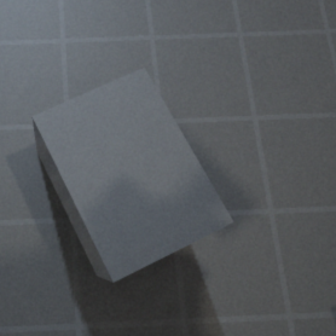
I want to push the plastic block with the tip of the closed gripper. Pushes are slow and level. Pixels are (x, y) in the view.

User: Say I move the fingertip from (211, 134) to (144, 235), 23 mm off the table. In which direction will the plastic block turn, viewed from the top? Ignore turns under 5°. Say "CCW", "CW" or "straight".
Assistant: CW
